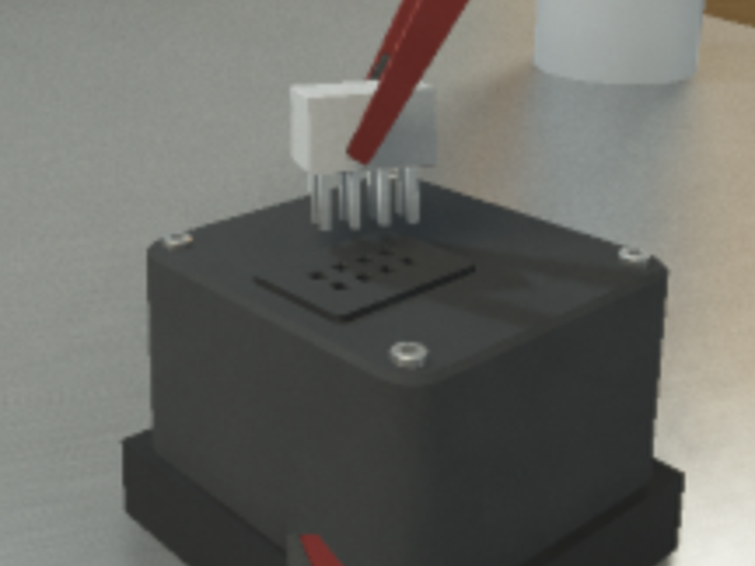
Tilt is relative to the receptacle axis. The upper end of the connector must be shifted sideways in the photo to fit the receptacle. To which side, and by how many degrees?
Right, 2°
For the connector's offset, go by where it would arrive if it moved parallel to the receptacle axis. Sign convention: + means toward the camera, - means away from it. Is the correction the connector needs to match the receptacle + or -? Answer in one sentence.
The correction is +.
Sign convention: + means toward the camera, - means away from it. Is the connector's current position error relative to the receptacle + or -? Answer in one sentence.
The error is -.
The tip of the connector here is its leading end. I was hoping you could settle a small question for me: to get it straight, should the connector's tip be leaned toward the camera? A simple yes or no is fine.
No
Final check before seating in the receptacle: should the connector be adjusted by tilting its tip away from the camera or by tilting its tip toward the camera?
It should be adjusted by tilting its tip 5° away from the camera.
